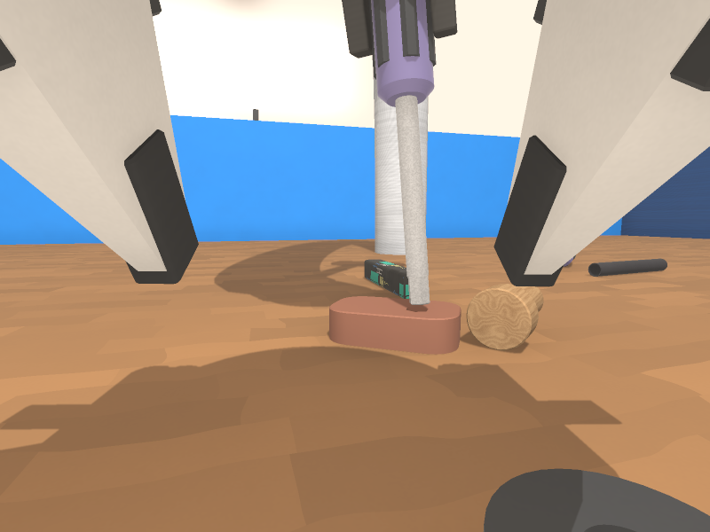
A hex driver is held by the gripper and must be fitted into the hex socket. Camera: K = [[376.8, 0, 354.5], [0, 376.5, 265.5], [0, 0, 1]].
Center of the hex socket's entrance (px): (417, 309)
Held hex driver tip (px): (419, 303)
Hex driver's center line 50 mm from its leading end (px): (410, 162)
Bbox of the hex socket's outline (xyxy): [406, 306, 428, 311]
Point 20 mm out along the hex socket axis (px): (418, 253)
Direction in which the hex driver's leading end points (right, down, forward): [0.07, 1.00, 0.04]
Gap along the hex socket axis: 0.19 cm
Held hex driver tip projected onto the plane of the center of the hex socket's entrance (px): (419, 309)
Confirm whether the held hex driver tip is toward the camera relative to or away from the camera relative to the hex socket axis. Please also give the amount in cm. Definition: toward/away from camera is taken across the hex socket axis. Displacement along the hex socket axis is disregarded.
Away, 0.05 cm
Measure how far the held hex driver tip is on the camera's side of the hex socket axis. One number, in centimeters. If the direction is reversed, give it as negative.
-0.05
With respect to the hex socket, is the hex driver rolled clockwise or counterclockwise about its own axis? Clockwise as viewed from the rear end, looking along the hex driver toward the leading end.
Counterclockwise
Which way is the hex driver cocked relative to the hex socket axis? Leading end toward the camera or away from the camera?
Toward
